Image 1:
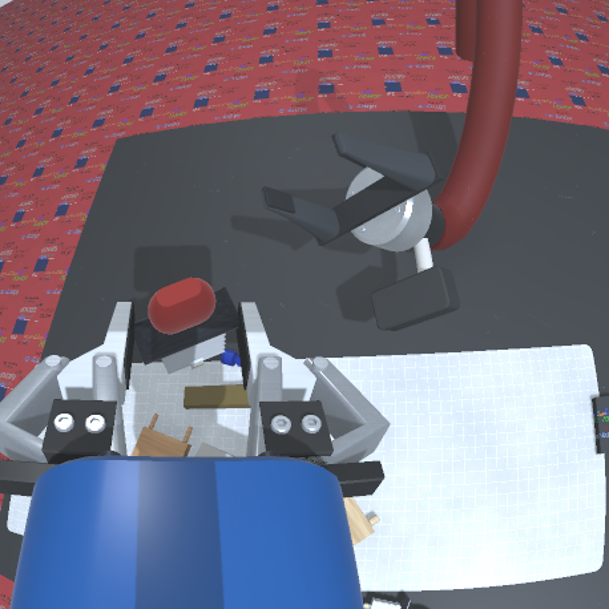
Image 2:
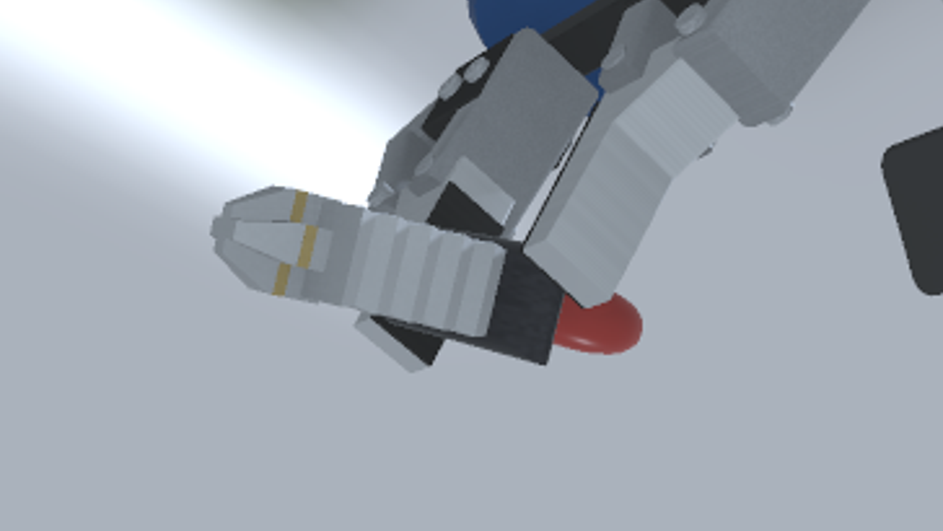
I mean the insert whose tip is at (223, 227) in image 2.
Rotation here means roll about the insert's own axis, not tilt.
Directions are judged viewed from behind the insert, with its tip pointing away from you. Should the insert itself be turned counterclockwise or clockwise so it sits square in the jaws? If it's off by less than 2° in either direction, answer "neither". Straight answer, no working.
Clockwise
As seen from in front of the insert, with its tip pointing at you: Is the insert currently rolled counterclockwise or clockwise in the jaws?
Clockwise
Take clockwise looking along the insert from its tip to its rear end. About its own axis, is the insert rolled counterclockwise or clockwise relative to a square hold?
Clockwise
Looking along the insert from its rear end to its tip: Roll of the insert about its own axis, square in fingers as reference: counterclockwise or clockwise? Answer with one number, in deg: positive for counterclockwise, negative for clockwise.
22
